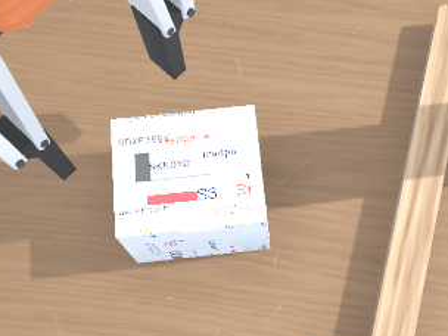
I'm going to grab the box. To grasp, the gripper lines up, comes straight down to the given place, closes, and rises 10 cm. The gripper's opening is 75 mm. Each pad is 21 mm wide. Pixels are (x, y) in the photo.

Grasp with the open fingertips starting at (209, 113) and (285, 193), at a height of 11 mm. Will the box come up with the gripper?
No.
